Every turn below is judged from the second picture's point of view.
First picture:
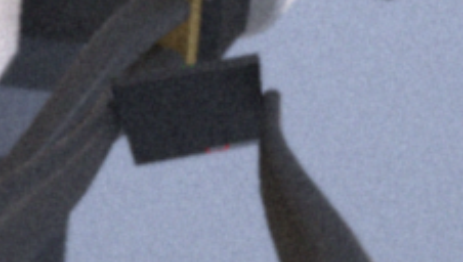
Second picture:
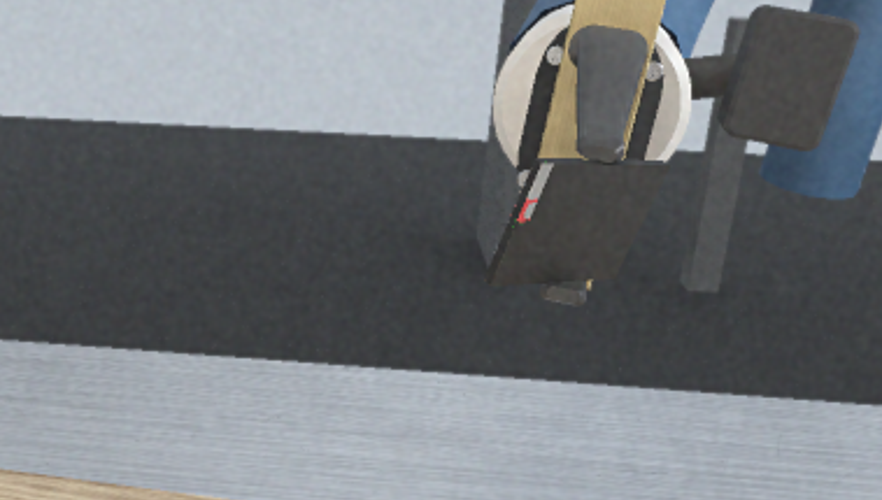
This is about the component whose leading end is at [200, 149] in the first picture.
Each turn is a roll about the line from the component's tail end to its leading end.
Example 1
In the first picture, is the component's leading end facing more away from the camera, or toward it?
away
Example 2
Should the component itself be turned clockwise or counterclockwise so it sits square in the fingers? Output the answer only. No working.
counterclockwise
